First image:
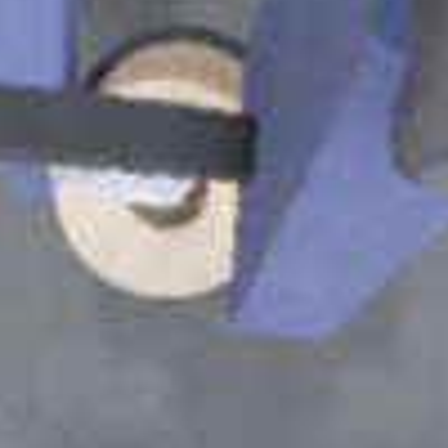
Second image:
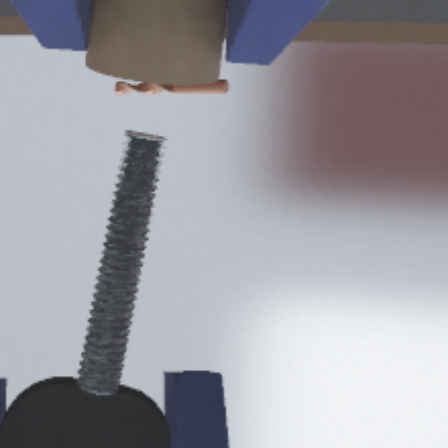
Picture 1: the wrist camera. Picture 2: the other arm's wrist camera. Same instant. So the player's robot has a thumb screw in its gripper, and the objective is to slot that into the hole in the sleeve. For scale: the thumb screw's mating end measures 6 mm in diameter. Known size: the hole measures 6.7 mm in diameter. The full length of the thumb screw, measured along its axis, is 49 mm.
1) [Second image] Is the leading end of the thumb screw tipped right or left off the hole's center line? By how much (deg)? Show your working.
Leading end at (146, 134)
30 mm back along its center line: (102, 358)
If it were straight, that would be at (123, 341)
The difference has a component of 18.7 px left
At about 7.41 px/mm, that's 18.7 / 7.41 = 2.5 mm
Its back end leans asin(2.5 / 30) = 5° that way, so its leading end points right
Answer: right, 5 deg
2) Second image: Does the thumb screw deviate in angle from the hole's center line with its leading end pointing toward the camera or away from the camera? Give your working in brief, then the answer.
Leading end at (146, 134)
30 mm back along its center line: (102, 358)
If it were straight, that would be at (123, 341)
The difference has a component of 24.7 px toward the camera
At about 3.66 px/mm, that's 24.7 / 3.66 = 6.7 mm
Its back end leans asin(6.7 / 30) = 13° that way, so its leading end points away from the camera
Answer: away
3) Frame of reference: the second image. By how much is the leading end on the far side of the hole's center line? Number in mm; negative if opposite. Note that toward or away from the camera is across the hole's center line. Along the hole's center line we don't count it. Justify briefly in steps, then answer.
Leading end at (146, 134), hole at (152, 70)
Gap along the axis ≈ 8.0 mm
Pushed straight in, it lands at (152, 74)
Its miss has a component of 4.6 px toward the camera
Scale that way ≈ 1.39 px/mm
Offset = 4.6 / 1.39 = 3.3 mm
Answer: -3.3
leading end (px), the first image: (161, 167)
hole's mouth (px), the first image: (165, 189)
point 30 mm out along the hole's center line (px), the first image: (140, 275)
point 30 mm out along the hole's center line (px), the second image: (129, 278)
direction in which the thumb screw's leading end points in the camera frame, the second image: [0.19, -0.98, 0.04]
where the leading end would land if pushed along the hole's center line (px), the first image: (167, 149)
